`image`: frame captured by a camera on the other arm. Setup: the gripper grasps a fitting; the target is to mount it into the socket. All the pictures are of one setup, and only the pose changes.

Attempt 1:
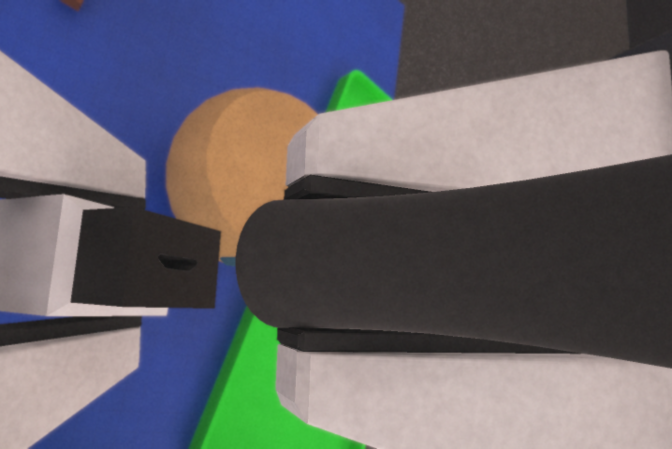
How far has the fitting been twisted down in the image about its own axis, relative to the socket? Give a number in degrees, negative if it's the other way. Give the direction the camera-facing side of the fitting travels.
+1

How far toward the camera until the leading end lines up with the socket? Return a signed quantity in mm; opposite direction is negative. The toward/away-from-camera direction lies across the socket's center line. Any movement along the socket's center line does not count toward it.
-1.4

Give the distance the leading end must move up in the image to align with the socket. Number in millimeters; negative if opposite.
-0.1

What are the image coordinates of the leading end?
(237, 263)

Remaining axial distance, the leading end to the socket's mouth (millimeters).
9.0 mm

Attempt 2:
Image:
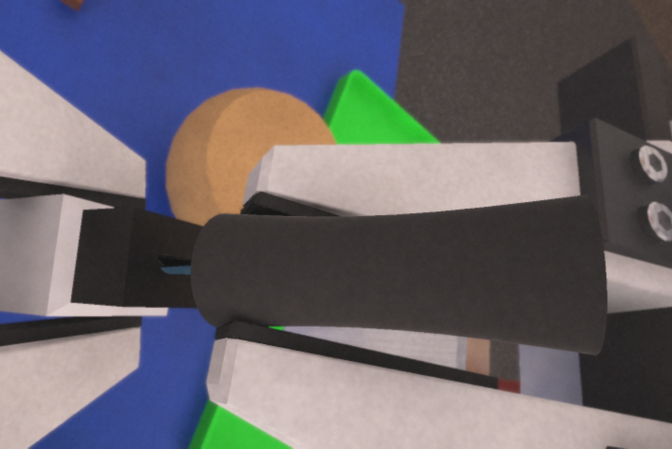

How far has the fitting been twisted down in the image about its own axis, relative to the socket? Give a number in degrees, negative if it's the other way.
+8

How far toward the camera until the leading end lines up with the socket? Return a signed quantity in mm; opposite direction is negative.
-1.6

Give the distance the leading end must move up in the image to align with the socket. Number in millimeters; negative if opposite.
+0.7

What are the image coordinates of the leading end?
(175, 269)

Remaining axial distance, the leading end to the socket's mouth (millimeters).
0.8 mm

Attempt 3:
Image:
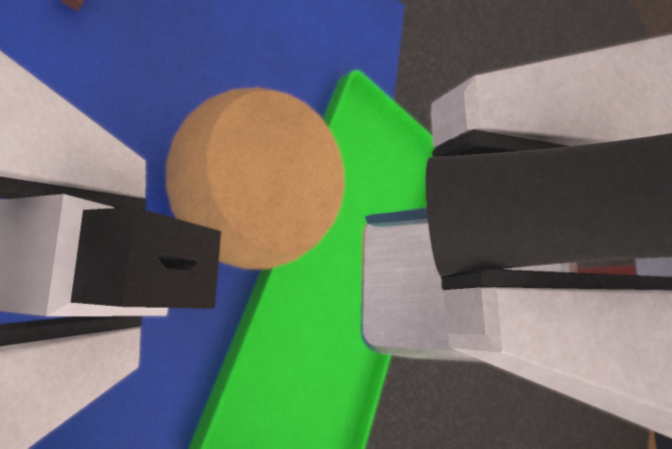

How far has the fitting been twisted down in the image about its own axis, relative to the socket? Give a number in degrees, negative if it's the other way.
+3

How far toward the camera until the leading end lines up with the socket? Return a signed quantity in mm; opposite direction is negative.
+6.4

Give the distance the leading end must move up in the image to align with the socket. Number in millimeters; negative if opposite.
-4.5

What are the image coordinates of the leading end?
(371, 222)

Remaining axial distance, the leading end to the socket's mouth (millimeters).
20.9 mm

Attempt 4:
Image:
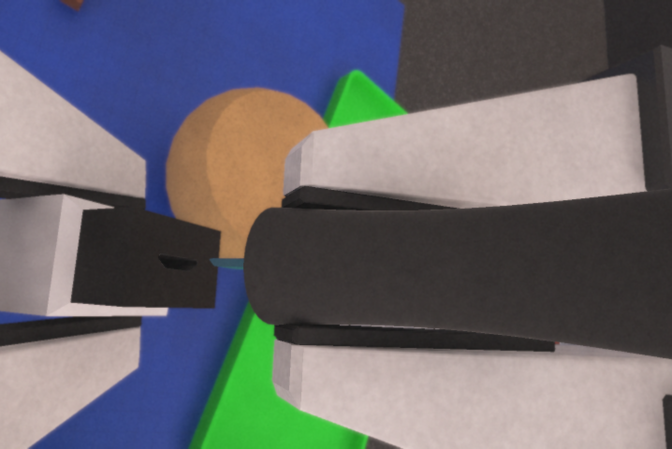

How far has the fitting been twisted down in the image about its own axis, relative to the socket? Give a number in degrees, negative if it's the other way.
0

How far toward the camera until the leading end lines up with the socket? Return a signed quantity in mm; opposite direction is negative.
0.0

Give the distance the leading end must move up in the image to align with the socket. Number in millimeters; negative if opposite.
0.0

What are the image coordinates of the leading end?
(222, 264)

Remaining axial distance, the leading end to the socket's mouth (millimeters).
6.1 mm

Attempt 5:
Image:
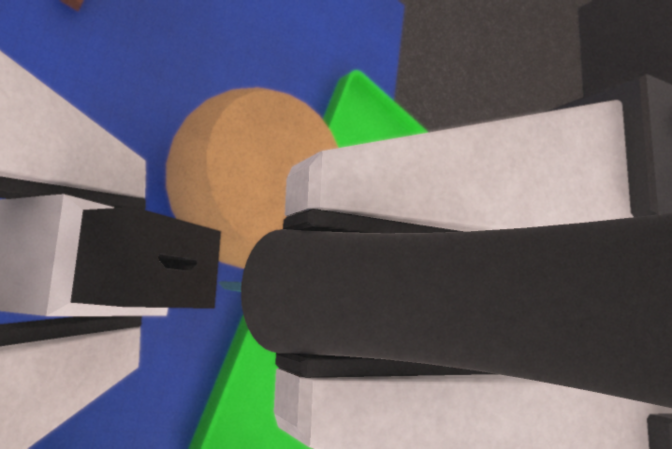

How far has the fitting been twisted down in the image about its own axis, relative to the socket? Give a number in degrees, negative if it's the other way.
-3

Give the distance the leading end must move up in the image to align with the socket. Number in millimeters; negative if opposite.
+2.5

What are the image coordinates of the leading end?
(234, 287)

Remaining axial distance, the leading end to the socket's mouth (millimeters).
7.8 mm

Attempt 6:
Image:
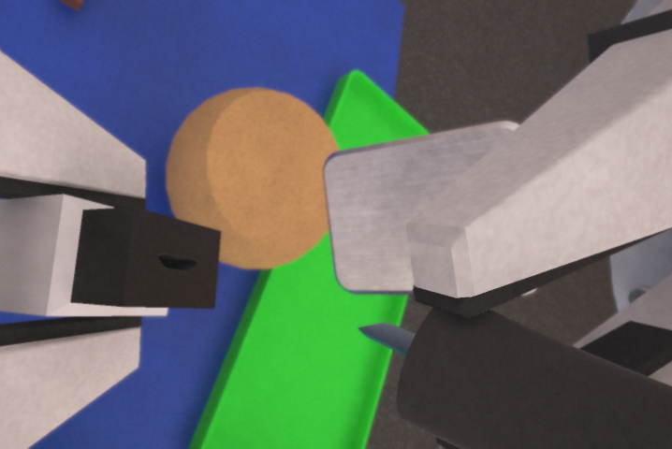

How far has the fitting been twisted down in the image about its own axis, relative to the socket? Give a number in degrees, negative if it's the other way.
+8

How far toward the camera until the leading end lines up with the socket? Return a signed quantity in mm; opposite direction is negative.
+3.6

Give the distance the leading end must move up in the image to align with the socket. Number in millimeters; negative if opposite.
+5.7

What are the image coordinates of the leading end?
(370, 327)

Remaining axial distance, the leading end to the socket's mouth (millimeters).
21.7 mm

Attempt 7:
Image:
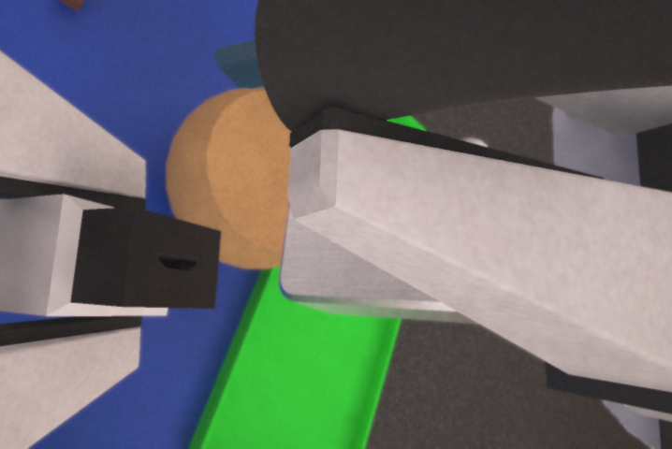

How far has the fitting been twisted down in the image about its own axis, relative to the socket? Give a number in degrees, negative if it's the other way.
-7

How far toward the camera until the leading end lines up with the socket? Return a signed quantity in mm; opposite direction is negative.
-5.2

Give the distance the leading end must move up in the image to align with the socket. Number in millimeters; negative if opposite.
-18.4

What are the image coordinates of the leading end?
(229, 74)

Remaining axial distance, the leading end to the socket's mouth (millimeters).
12.6 mm

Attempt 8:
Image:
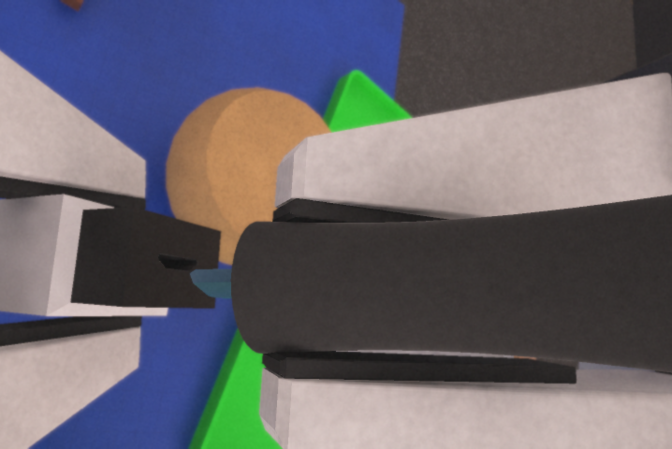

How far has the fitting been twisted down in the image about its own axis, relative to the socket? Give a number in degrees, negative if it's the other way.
-21

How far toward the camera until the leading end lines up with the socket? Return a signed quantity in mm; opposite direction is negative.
-4.8

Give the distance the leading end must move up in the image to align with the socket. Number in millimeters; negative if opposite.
+2.4

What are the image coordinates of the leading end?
(201, 286)

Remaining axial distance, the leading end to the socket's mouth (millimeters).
7.1 mm
